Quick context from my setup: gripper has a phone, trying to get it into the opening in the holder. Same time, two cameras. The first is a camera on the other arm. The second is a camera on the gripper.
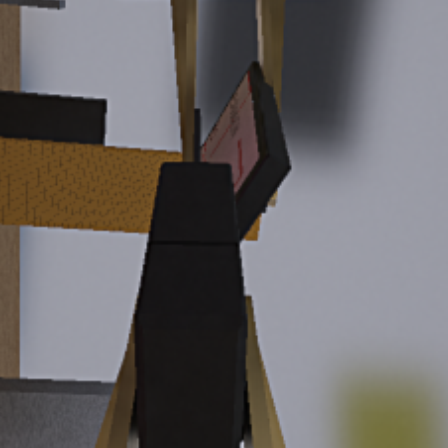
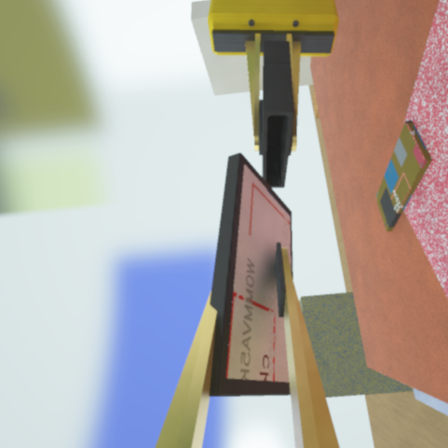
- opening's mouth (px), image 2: (275, 156)
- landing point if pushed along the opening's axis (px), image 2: (264, 155)
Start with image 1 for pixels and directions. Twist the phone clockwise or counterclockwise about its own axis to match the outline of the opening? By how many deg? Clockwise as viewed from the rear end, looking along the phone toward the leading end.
clockwise, 28.2°
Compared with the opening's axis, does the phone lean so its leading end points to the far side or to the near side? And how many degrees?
far side, 2.1°
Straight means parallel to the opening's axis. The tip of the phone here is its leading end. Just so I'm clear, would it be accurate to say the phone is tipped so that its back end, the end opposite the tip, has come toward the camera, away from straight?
Yes
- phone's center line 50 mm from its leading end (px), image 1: (221, 176)
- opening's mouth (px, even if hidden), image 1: (194, 294)
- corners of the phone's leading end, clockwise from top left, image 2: (228, 156), (240, 152), (291, 211), (281, 213)
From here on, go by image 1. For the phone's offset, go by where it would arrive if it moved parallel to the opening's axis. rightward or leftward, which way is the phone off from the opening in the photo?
rightward
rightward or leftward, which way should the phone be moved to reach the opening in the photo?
leftward
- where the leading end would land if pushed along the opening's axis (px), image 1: (222, 293)
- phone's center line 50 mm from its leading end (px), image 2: (260, 273)
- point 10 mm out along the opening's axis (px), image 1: (195, 273)
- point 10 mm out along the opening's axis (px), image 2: (275, 169)
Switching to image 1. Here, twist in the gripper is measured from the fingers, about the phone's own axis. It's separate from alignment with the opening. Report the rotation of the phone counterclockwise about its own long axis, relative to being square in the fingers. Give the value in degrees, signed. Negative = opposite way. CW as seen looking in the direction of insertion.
29.2
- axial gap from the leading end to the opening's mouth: 22.4 mm
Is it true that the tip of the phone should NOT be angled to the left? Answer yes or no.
yes
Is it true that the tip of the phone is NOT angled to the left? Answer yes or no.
no
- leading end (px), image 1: (220, 249)
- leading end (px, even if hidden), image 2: (264, 187)
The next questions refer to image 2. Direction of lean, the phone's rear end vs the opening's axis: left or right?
left
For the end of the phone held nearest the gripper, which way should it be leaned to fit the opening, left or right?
right
